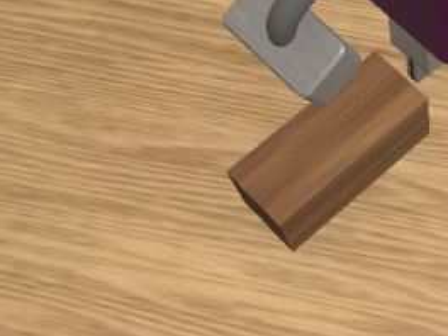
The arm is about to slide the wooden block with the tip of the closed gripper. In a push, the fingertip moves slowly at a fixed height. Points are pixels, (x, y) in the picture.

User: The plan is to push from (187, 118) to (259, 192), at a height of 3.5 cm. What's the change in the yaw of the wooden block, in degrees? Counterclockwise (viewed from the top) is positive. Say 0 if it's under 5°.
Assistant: 20
